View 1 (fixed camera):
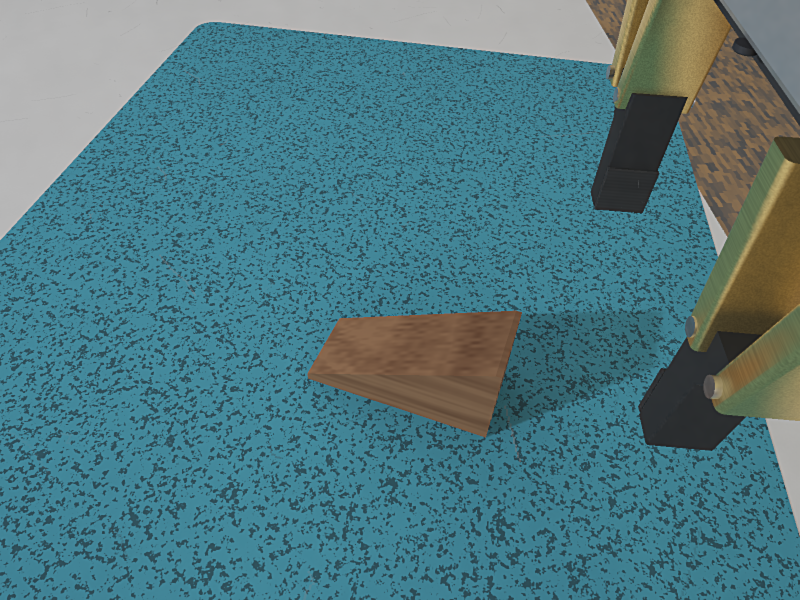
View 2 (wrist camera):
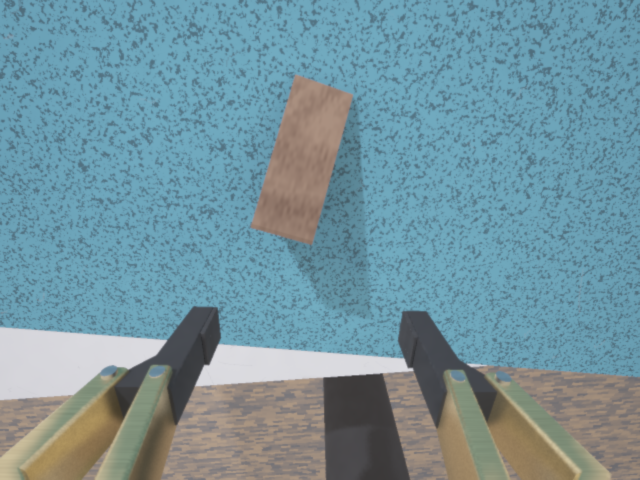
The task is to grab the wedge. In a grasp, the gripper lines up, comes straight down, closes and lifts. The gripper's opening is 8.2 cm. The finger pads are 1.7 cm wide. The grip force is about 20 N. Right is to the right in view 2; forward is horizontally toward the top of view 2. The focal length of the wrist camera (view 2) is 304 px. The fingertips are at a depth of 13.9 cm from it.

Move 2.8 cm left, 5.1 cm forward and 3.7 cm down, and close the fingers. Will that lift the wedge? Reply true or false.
true

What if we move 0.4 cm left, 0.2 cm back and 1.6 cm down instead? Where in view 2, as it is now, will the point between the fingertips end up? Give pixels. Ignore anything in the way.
(303, 307)

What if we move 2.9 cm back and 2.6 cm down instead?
(312, 336)

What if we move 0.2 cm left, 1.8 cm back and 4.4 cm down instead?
(309, 302)

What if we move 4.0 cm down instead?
(311, 279)

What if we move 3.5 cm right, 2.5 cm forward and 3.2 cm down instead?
(377, 245)

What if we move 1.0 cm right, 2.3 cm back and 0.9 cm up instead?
(331, 376)

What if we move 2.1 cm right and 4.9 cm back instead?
(352, 401)

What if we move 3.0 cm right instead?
(376, 323)
